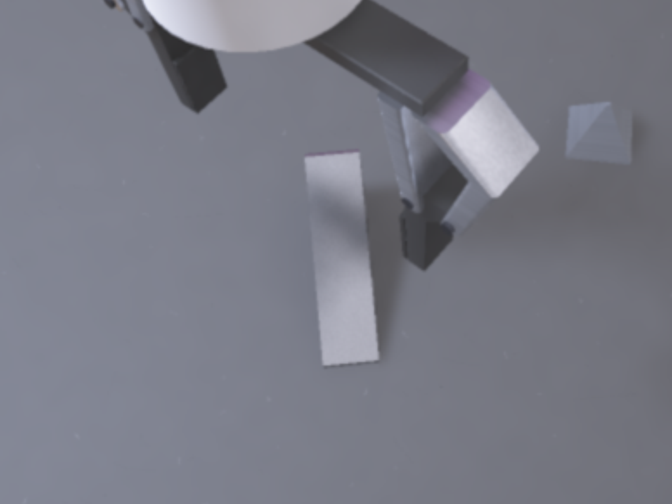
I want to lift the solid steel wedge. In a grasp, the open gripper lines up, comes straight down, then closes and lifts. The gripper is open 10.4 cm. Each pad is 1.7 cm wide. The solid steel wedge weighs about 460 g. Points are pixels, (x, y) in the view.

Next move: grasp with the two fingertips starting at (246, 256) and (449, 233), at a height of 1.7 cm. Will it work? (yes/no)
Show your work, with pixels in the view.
Way in: clear.
The fingers overlap it by 1.0 cm from their tips.
Width at the pads: 2.7 cm
Once gripped, the pads press on it head-on.
Weight: about 460 g
Center of mass: (341, 238), 0.7 cm horizontally from the middle of where it's gripped
The pads can hold that.
Answer: yes
